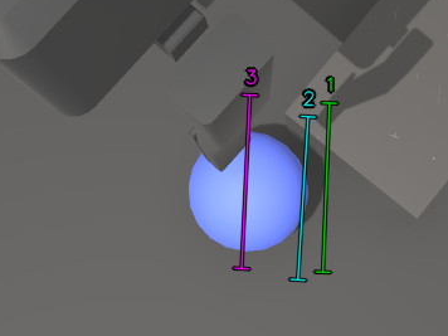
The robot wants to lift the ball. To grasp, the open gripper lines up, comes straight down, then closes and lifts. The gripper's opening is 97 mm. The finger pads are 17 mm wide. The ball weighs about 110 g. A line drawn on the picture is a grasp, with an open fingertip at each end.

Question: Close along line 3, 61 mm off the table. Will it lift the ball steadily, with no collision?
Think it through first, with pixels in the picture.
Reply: Open fingertips: (241, 268) and (249, 95)
Way in: clear.
The fingers overlap it by 9 mm from their tips.
They meet a corner or a slope.
That's too steep for friction to hold.
Answer: No
